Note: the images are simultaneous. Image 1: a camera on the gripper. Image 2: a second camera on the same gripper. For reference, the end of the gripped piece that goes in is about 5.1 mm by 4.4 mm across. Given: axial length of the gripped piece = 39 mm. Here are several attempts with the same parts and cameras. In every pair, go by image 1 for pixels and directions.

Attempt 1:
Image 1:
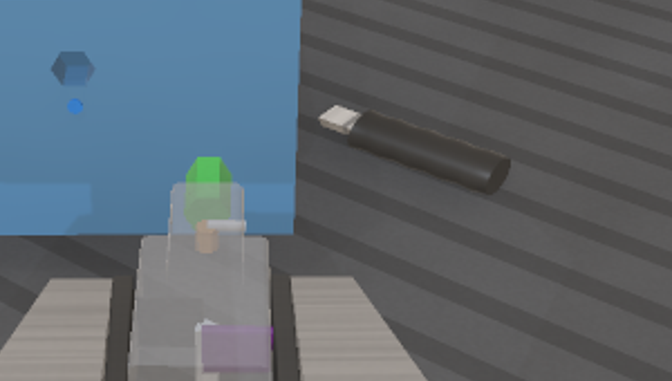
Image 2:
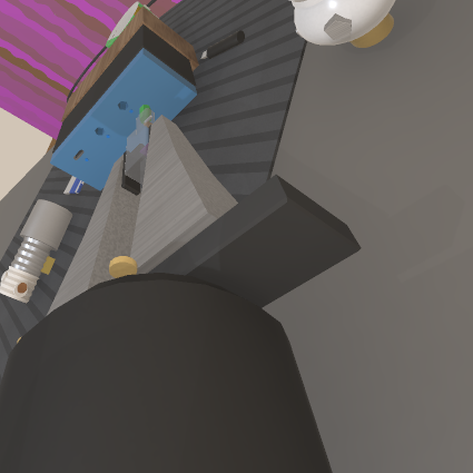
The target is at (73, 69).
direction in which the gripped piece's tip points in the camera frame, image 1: [0.02, -0.53, 0.85]

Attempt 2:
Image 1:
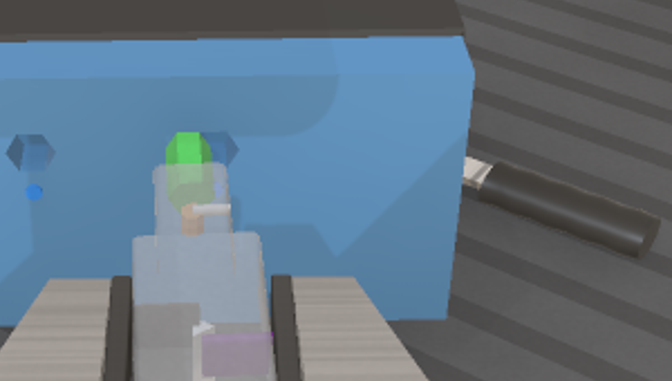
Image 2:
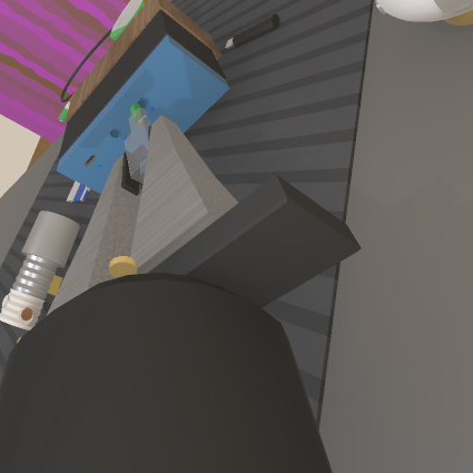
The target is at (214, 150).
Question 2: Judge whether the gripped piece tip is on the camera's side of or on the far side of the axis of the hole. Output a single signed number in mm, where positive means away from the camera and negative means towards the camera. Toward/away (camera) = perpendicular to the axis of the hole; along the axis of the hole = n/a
-2.2
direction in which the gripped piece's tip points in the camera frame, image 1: [-0.05, -0.65, 0.76]

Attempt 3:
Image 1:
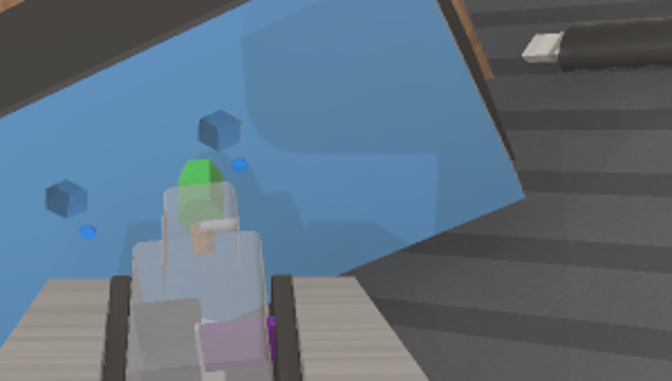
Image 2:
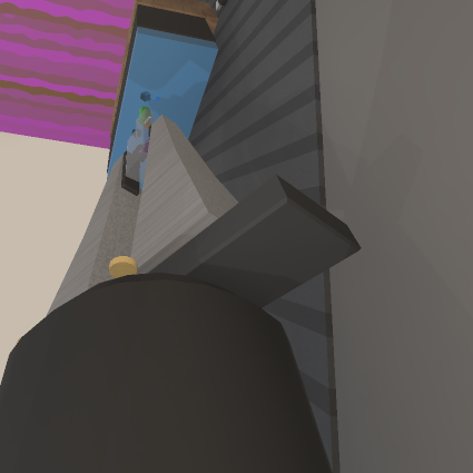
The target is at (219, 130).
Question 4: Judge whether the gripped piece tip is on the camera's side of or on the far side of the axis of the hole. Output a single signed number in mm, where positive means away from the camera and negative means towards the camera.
1.0
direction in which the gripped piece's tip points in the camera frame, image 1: [-0.01, -0.52, 0.86]
